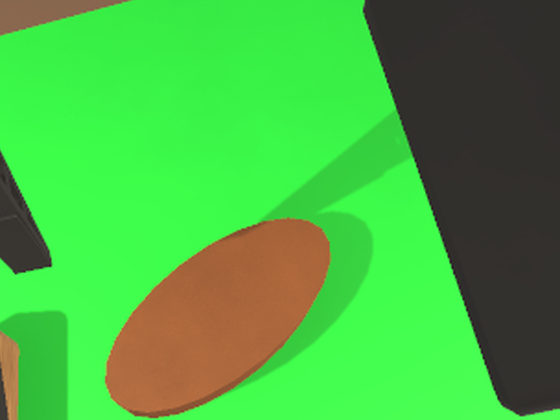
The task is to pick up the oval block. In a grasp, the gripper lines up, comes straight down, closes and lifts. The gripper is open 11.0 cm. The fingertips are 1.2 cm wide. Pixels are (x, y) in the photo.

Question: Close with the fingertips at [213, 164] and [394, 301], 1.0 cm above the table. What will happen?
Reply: A finger catches its edge, and pushes it aside.
